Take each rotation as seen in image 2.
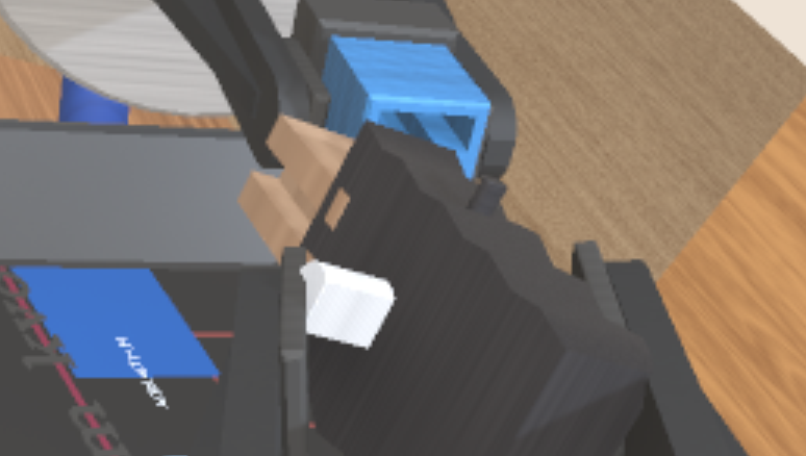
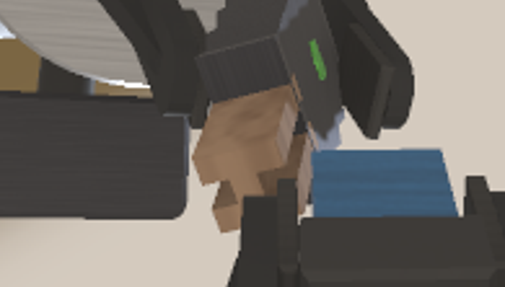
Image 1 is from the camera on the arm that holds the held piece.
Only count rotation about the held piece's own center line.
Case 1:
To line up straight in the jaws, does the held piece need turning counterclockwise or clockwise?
Clockwise
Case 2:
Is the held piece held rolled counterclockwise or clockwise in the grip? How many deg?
Counterclockwise, 29.4 deg
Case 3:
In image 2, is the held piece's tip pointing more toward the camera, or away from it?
Toward
